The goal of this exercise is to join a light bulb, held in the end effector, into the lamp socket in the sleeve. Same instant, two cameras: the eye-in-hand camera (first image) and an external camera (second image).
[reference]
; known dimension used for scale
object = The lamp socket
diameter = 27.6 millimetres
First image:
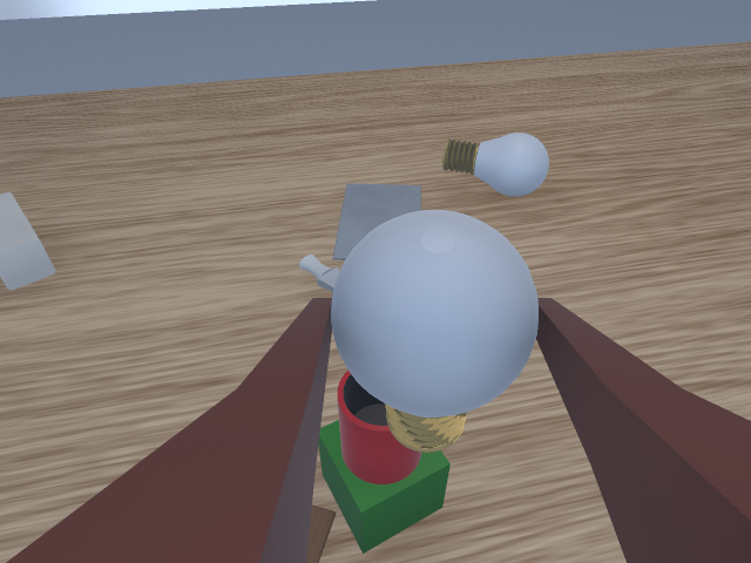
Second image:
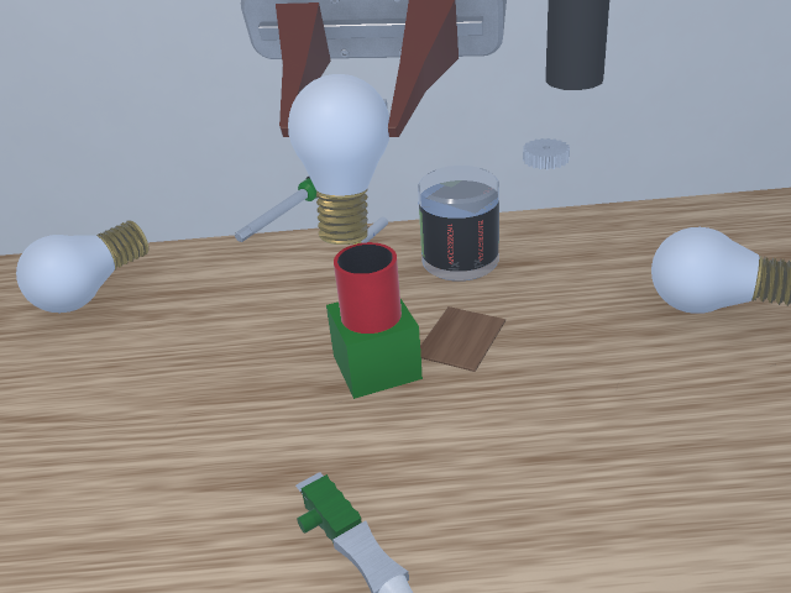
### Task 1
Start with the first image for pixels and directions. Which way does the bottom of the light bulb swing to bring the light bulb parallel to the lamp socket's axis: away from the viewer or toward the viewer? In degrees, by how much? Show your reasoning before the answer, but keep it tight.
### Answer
If it were straight, the light bulb would be seen about 35° from end-on
It's seen about 26° from end-on
Its rear end leans 35 - 26 = 9° toward the viewer, so its bottom points away from the viewer
=> Toward, 9°
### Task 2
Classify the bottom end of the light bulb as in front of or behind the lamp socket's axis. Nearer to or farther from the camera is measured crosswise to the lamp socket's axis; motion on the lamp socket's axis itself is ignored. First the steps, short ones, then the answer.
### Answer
The first image: bottom at (425, 415), lamp socket at (382, 391)
The second image: bottom at (343, 235), lamp socket at (365, 258)
Let g be the gap along the axis, d the offset away from the first image's camera, and s the offset to the right in the first image
s ≈ 14.7 mm
In the first image it looks -7.4 mm out along the axis: 0.6 g + 0.79 d - 0.05 s = -7.4
In the second image it looks 12.7 mm out along the axis: 0.85 g - 0.49 d + 0.18 s = 12.7
Solving: g = 4.8 mm, d = -12.1 mm
=> In front
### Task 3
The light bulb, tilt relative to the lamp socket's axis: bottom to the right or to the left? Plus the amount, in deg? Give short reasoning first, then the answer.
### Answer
Bottom at (425, 415)
50 mm back along its center line: (431, 326)
If it were straight, that would be at (437, 303)
The difference has a component of 5.3 px to the left
At about 3.94 px/mm, that's 5.3 / 3.94 = 1.3 mm
Its rear end leans asin(1.3 / 50) = 1° that way, so its bottom points to the right
=> Right, 1°
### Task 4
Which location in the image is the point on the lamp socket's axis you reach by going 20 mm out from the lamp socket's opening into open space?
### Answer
(382, 353)
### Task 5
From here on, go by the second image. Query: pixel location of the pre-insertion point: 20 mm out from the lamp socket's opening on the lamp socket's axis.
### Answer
(361, 223)
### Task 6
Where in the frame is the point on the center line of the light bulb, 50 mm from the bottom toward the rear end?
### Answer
(340, 139)
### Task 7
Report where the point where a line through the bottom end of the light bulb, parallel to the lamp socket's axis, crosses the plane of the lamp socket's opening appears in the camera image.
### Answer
(344, 244)
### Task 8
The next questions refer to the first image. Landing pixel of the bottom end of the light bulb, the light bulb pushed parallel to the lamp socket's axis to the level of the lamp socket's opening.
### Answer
(424, 424)
